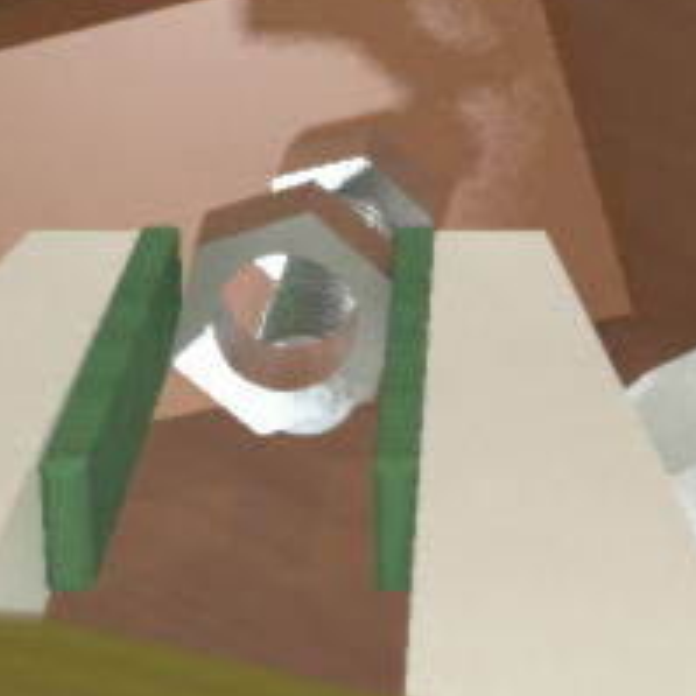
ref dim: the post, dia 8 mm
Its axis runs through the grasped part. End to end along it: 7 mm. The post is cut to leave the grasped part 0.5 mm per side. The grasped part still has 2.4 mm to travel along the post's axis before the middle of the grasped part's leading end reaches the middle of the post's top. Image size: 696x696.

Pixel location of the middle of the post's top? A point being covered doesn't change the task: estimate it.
(301, 387)
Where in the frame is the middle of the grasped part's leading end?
(291, 282)
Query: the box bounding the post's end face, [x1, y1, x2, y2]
[245, 337, 357, 436]
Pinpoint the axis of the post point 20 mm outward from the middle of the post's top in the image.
(246, 577)
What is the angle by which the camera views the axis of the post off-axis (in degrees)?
33°
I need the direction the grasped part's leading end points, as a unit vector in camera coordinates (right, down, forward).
[-0.05, -0.17, 0.98]
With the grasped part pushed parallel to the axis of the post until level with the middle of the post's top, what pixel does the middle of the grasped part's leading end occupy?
(296, 264)
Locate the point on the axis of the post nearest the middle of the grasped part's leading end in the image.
(295, 406)
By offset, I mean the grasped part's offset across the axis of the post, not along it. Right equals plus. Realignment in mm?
3 mm
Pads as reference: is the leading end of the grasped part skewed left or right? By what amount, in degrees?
left, 3°
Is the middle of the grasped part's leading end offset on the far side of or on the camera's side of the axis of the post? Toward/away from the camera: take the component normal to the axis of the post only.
camera's side
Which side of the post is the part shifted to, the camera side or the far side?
The camera side, 9 mm.
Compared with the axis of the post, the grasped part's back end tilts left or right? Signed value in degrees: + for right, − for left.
4
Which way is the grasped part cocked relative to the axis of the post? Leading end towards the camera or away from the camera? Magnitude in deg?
away, 8°
